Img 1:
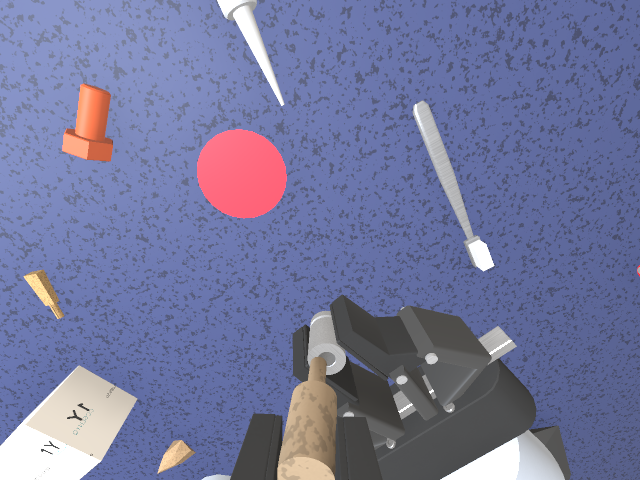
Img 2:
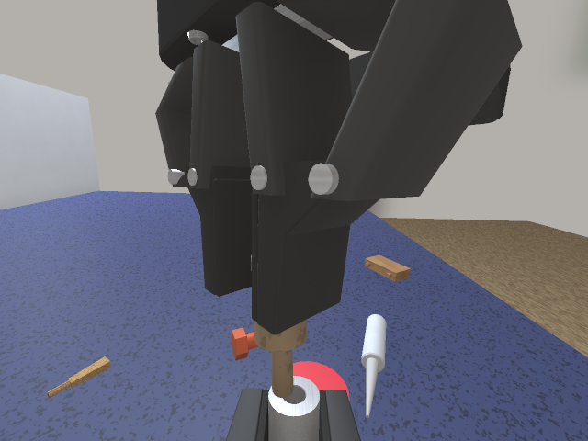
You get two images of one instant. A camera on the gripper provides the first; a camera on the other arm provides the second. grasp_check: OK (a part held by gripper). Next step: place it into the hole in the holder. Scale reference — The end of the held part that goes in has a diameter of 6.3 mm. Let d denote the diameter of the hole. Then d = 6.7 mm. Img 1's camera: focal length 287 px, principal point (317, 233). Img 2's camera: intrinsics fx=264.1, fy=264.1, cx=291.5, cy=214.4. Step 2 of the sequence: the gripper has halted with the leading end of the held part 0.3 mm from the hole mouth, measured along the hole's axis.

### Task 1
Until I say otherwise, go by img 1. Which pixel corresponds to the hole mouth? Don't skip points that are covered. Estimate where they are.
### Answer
(326, 359)

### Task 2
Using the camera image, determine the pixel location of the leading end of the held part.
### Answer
(318, 363)

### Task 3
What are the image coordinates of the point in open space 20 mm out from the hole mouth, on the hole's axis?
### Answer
(327, 404)

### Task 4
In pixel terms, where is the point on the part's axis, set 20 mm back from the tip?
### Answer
(313, 408)

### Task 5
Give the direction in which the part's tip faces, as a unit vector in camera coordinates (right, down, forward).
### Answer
[0.09, -0.29, 0.95]

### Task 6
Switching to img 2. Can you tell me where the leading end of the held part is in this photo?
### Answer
(283, 390)

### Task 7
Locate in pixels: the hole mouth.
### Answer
(294, 394)

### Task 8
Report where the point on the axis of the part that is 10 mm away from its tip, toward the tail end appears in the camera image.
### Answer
(281, 357)

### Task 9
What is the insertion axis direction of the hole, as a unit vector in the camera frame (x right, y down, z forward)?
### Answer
[-0.01, 0.99, 0.12]

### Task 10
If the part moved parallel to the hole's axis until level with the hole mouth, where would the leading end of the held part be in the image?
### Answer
(283, 391)

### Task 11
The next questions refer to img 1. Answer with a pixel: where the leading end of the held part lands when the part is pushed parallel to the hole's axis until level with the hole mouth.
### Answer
(318, 362)

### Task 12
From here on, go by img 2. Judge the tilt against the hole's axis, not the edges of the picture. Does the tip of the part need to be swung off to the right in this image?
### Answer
No.

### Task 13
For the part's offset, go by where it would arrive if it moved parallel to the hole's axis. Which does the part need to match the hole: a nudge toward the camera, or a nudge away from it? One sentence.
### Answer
It needs a nudge toward the camera.

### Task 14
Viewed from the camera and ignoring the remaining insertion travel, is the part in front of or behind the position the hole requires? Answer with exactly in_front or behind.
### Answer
behind

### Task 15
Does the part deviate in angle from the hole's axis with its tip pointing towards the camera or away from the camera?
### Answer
towards
